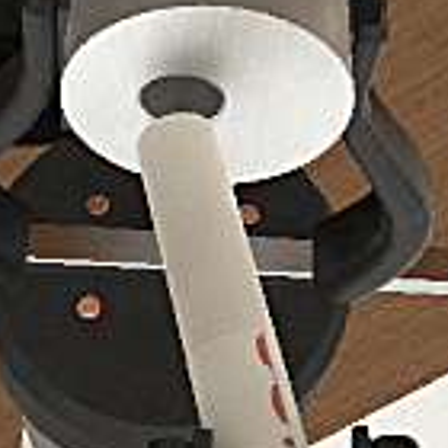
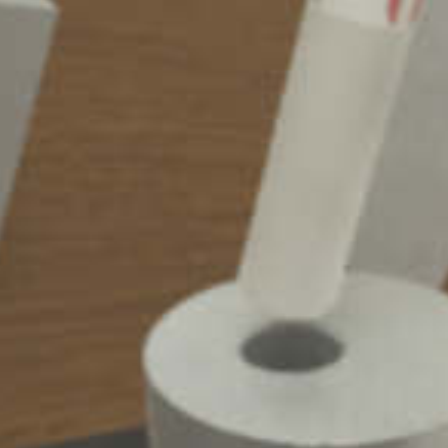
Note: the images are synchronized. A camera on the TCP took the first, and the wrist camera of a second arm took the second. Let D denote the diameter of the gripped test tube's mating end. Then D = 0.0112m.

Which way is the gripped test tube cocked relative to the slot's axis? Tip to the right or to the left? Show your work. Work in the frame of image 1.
Tip at (174, 135)
30 mm back along its center line: (226, 328)
If it were straight, that would be at (166, 334)
The difference has a component of 59.7 px to the right
At about 8.15 px/mm, that's 59.7 / 8.15 = 7.3 mm
Its rear end leans asin(7.3 / 30) = 14° that way, so its tip points to the left
Answer: left
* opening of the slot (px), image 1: (181, 103)
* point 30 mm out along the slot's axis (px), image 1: (173, 293)
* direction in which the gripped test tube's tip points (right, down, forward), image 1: [-0.25, -0.80, 0.54]
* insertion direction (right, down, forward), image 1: [-0.01, -0.82, 0.57]
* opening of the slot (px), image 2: (291, 345)
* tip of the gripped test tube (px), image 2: (284, 297)
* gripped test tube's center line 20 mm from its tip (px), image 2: (328, 133)
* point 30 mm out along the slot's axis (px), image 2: (289, 94)
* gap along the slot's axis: 5.9 mm
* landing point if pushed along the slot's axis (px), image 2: (284, 343)
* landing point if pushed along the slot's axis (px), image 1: (176, 101)
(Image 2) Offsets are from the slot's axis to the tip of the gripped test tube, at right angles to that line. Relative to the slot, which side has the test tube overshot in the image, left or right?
Left
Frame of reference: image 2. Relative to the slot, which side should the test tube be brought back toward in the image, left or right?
Right
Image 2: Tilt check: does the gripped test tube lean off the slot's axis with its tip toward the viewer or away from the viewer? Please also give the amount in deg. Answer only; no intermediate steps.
toward, 1°
